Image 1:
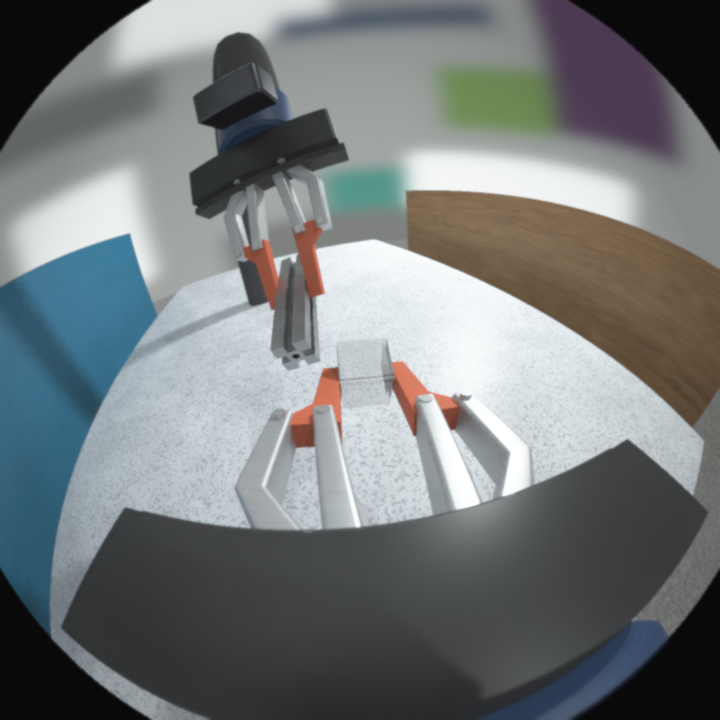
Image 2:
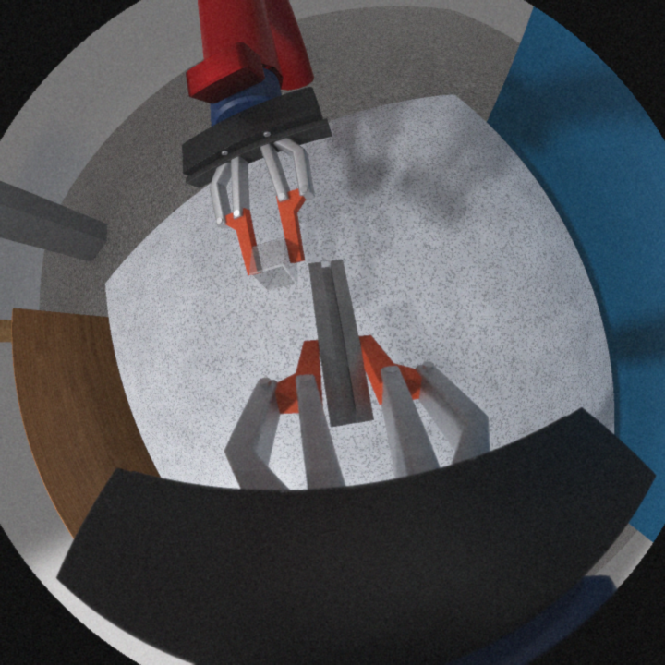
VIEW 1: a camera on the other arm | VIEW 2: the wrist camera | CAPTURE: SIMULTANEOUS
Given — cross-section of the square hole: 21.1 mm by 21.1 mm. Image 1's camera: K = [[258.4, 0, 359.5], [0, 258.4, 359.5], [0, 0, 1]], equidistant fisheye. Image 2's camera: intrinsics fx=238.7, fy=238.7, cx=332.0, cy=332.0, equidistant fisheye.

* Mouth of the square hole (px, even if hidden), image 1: (361, 354)
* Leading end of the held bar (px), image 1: (295, 356)
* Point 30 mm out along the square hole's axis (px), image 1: (356, 313)
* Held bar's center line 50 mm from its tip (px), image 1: (297, 296)
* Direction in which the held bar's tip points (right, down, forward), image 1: [0.15, 0.79, -0.59]
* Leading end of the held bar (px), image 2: (325, 271)
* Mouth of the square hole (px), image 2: (274, 279)
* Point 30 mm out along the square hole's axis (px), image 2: (273, 320)
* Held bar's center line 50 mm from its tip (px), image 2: (338, 349)
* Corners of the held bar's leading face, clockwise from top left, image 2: (308, 263), (342, 259), (341, 278), (310, 282)
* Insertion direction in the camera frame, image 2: [-0.10, -0.93, 0.36]
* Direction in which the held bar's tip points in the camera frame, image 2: [-0.15, -0.92, 0.35]
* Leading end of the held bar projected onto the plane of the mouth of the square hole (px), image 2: (325, 267)
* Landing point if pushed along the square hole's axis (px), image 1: (295, 361)

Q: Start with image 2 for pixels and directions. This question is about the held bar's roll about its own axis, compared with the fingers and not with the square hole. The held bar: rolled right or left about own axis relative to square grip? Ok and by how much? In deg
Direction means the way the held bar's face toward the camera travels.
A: 0°

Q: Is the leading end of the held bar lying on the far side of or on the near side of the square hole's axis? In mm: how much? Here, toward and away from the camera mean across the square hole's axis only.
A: Near side, 11 mm

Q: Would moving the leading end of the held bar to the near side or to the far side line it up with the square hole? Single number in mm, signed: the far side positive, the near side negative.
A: 11

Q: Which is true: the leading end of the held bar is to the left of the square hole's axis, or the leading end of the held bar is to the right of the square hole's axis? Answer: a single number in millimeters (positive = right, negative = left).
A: 33

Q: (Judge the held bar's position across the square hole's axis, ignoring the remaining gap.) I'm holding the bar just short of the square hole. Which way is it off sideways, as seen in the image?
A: Right.

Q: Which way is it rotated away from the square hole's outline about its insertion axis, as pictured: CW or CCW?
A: CW

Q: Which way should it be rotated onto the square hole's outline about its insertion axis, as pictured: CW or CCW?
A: CCW

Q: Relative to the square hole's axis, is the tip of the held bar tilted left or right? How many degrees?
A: Left, 3°

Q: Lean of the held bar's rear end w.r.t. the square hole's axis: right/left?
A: Right

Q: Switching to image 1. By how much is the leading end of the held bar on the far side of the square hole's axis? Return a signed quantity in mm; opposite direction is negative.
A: 4

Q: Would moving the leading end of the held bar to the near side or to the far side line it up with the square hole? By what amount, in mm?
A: Near side, 4 mm
